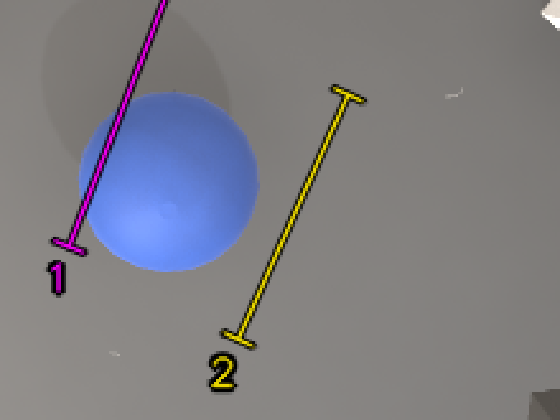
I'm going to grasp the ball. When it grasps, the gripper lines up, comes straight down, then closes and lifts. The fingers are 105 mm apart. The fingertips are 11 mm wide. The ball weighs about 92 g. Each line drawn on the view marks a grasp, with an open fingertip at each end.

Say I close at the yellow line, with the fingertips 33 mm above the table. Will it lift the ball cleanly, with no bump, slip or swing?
No
